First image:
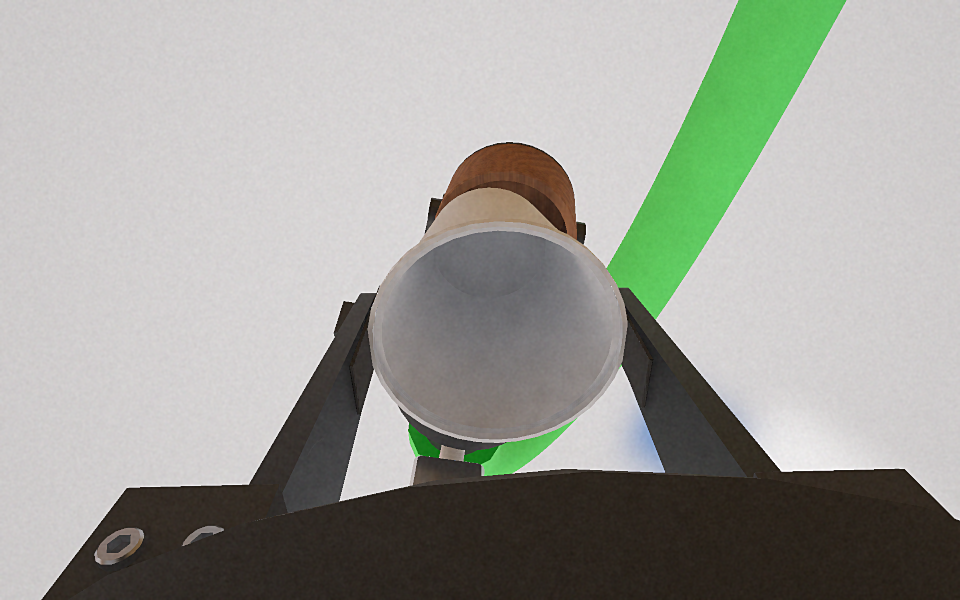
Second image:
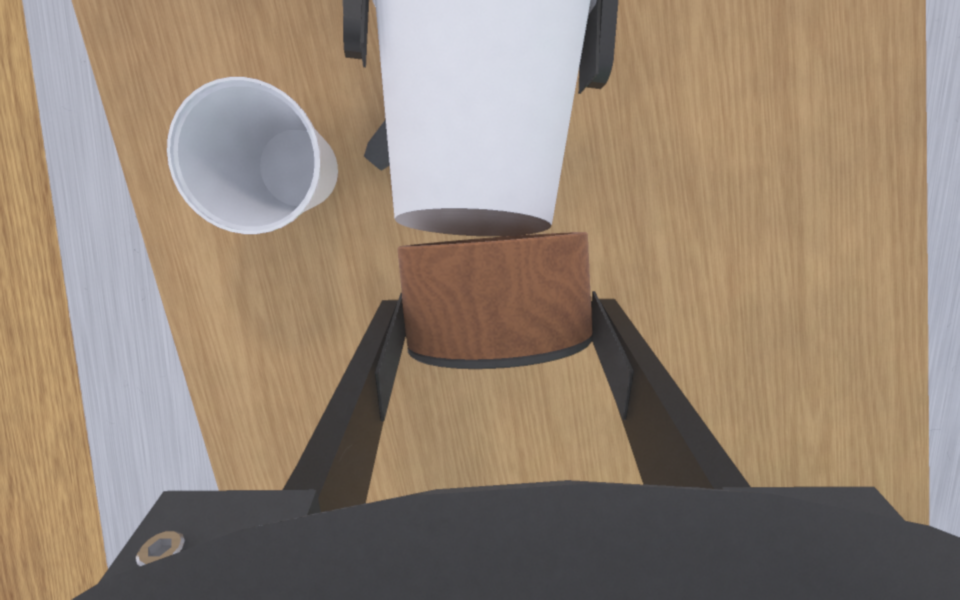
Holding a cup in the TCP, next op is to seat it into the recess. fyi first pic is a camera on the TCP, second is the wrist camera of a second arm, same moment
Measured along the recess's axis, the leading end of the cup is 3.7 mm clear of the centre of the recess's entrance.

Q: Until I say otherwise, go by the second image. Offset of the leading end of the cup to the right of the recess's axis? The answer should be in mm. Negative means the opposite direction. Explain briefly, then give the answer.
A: Tip at [473, 224], recess at [491, 239]
Gap along the axis ≈ 3.7 mm
Pushed straight in, it lands at [474, 240]
Its miss has a component of 17.3 px left
Scale that way ≈ 4.28 px/mm
Offset = 17.3 / 4.28 = 4.0 mm
Answer: -4.0
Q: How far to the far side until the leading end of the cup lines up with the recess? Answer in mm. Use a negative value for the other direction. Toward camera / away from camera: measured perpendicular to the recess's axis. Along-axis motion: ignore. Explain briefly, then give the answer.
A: The second image: tip at [473, 224], recess at [491, 239]
The first image: tip at [489, 246], recess at [503, 240]
Let g be the gap along the axis, d the offset away from the second image's camera, and s the offset to the right in the second image
s ≈ -4.1 mm
In the second image it looks 3.7 mm out along the axis: 1.0 g + 0.02 d = 3.7
In the first image it looks 2.7 mm out along the axis: 0.49 g - 0.87 d + 0.03 s = 2.7
Solving: g = 3.7 mm, d = -1.1 mm
Answer: 1.1
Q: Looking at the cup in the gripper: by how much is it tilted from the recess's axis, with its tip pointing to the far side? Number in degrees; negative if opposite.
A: -10
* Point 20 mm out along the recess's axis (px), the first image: [497, 275]
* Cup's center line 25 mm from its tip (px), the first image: [492, 282]
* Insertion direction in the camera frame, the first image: [0.12, -0.58, 0.80]
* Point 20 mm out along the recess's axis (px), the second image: [485, 151]
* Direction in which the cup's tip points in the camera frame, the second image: [-0.04, 1.00, -0.02]
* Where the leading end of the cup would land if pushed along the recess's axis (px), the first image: [490, 240]
